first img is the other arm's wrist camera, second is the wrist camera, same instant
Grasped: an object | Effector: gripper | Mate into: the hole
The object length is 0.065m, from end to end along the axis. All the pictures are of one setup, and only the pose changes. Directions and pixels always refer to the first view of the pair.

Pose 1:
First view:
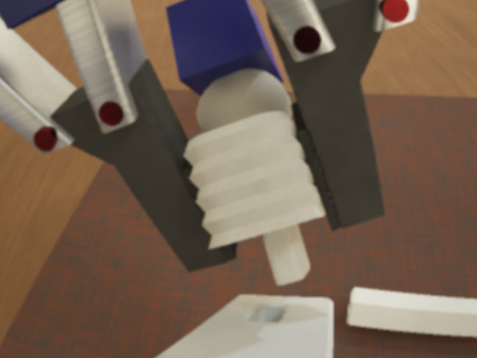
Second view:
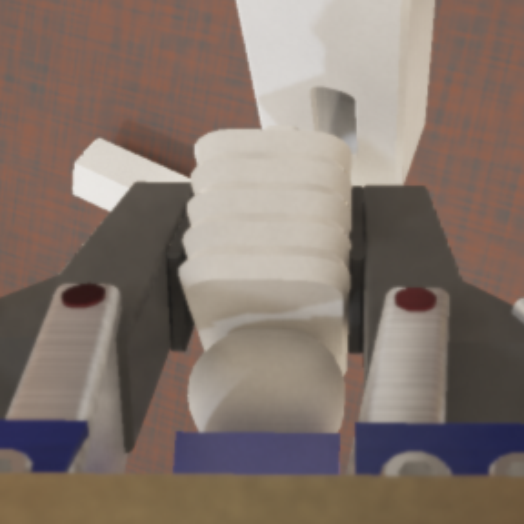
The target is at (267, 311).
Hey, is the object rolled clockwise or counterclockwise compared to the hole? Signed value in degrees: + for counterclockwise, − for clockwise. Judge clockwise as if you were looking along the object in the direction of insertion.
-2
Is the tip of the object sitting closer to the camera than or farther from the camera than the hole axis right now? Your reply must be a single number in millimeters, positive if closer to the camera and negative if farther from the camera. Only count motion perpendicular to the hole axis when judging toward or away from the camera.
1.6
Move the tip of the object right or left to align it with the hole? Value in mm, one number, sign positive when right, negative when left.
-5.6
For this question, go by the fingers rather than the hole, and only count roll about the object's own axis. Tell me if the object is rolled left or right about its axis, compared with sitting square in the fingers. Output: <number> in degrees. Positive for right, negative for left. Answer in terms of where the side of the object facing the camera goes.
0
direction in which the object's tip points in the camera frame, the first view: [0.27, 0.92, -0.27]
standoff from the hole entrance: 8.4 mm

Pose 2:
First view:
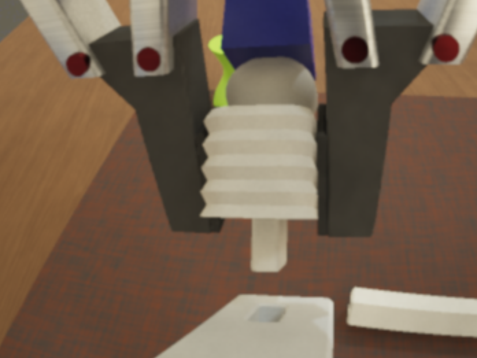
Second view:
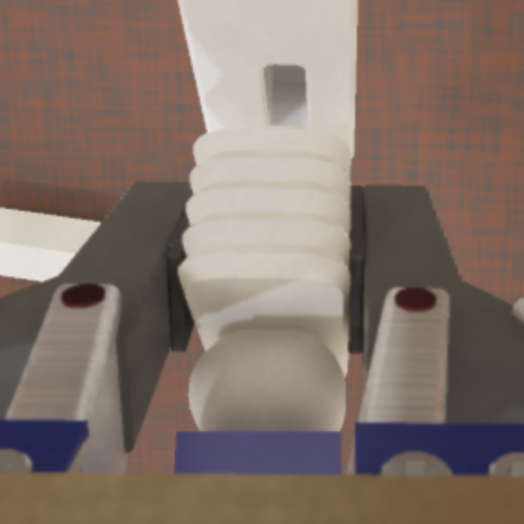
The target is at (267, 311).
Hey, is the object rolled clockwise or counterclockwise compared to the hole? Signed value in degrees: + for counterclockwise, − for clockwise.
0
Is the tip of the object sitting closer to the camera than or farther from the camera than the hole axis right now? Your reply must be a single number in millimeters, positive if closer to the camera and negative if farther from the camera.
-0.2
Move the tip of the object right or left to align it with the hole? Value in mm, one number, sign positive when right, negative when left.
0.0
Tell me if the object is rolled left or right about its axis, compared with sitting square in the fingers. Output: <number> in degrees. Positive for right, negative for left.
0
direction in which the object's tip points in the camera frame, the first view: [-0.03, 0.97, -0.22]
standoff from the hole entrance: 10.1 mm

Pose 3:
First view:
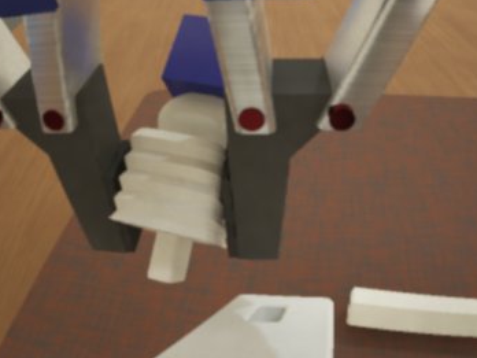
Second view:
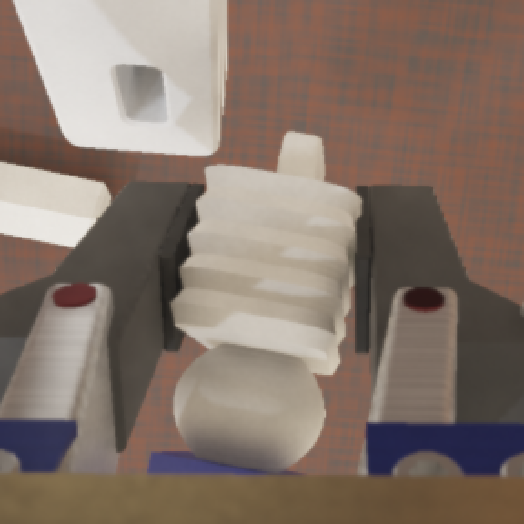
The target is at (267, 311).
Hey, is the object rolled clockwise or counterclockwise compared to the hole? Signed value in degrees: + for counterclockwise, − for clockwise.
7
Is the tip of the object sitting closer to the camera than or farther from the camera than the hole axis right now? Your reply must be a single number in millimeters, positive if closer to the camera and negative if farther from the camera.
-10.0
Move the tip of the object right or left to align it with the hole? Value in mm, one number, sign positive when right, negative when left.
23.4
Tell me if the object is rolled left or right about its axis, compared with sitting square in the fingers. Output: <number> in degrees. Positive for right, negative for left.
1
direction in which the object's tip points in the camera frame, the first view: [-0.20, 0.93, -0.30]
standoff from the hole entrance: 5.0 mm
